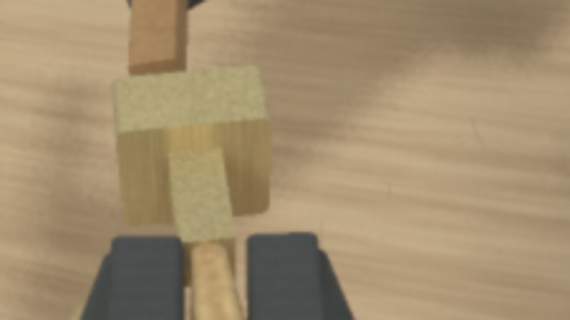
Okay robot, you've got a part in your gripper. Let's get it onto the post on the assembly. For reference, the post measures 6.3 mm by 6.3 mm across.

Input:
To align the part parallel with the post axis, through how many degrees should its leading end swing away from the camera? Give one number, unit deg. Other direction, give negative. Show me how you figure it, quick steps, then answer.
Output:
If it were straight, the part would be seen about 46° from end-on
It's seen about 48° from end-on
Its tail end leans 48 - 46 = 2° farther from the camera, so its leading end points closer to the camera
=> 2
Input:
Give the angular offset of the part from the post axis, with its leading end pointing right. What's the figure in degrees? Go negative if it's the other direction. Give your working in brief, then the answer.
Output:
Leading end at [187, 120]
20 mm back along its center line: [207, 256]
If it were straight, that would be at [187, 254]
The difference has a component of 19.3 px right
At about 9.34 px/mm, that's 19.3 / 9.34 = 2.1 mm
Its tail end leans asin(2.1 / 20) = 6° that way, so its leading end points left
=> -6
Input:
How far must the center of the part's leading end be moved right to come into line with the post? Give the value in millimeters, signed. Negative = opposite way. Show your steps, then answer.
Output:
Leading end at [187, 120], post at [157, 79]
Gap along the axis ≈ 8.1 mm
Pushed straight on, it lands at [187, 72]
Its miss has a component of 29.9 px right
Scale that way ≈ 8.12 px/mm
Offset = 29.9 / 8.12 = 3.7 mm
=> -3.7
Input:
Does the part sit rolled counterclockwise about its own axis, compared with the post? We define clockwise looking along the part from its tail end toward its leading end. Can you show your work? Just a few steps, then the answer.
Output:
Across its leading end, its midline runs from [114, 126] to [260, 113]
Matched to the post, that would run from [117, 136] to [258, 103]
So it's rolled about 12° clockwise
=> No
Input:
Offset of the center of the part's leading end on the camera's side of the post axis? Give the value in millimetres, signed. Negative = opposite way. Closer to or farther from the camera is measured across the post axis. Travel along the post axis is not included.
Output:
1.3
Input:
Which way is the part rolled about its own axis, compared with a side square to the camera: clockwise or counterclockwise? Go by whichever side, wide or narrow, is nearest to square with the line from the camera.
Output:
Clockwise
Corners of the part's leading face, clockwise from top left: [109, 76], [261, 62], [259, 159], [119, 172]
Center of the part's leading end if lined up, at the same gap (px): [156, 127]
